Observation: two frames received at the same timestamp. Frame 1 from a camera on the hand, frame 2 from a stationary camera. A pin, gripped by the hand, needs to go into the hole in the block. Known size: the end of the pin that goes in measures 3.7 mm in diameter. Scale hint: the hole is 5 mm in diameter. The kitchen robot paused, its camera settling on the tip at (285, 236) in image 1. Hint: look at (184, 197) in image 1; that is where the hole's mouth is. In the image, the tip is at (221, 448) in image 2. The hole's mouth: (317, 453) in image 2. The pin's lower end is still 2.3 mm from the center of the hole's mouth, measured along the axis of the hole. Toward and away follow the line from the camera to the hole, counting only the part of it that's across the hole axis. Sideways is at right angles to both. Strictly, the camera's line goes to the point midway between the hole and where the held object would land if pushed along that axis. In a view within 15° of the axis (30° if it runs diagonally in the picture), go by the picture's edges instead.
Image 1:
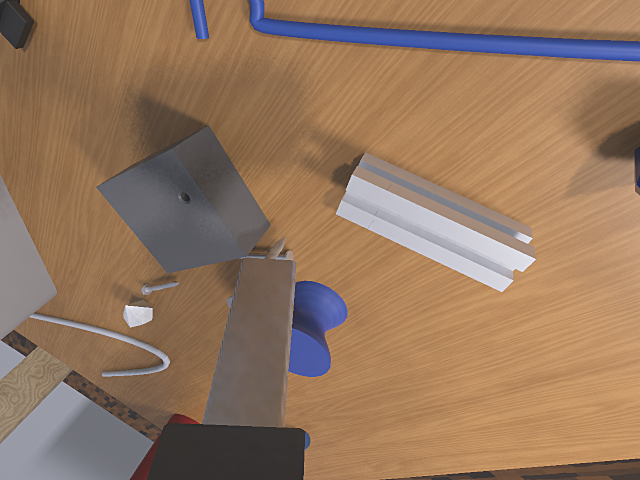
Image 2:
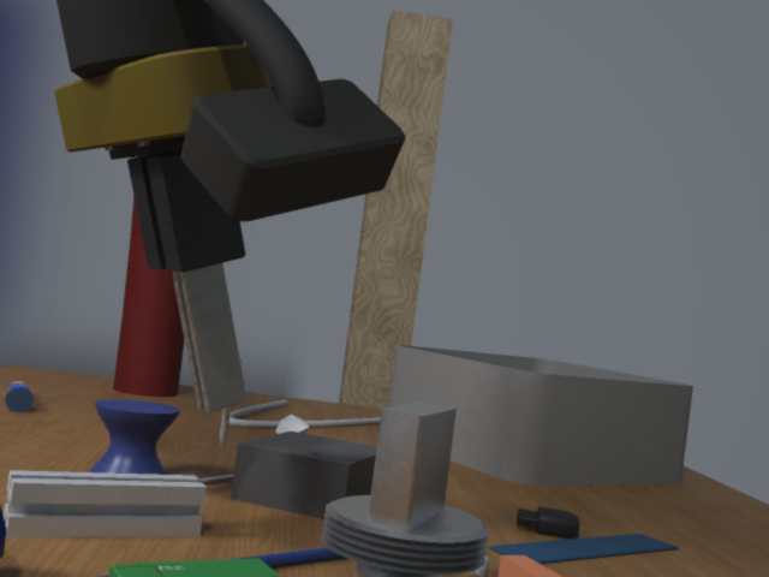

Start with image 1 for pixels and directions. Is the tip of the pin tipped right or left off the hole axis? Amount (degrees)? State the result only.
0°
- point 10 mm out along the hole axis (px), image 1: (169, 209)
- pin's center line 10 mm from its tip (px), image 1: (275, 251)
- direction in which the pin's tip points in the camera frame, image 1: [0.34, -0.60, 0.73]
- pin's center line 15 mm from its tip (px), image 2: (225, 414)
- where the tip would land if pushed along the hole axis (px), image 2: (220, 453)
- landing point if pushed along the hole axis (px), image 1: (287, 233)
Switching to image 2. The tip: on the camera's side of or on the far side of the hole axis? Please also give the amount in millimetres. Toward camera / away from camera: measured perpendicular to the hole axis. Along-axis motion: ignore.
camera's side, 24.8 mm
